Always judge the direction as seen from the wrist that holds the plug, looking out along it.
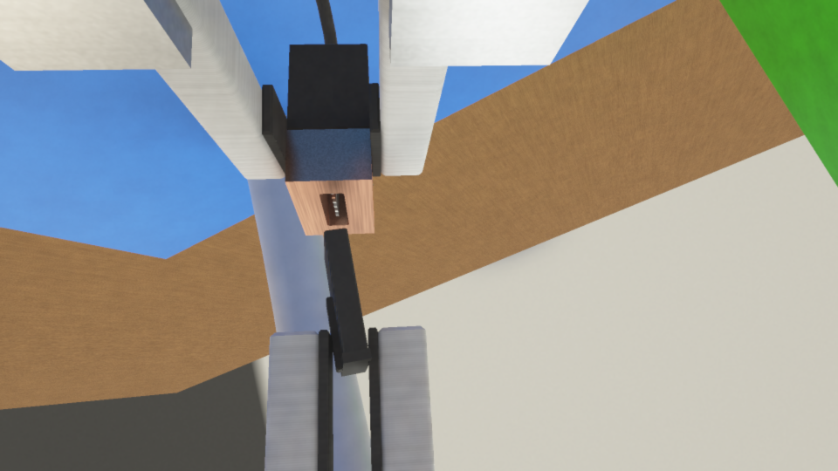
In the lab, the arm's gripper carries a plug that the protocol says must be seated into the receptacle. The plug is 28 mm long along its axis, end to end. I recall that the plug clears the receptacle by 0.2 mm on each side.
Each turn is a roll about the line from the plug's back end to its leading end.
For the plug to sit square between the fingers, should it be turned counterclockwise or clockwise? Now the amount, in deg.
Counterclockwise, 5.6°
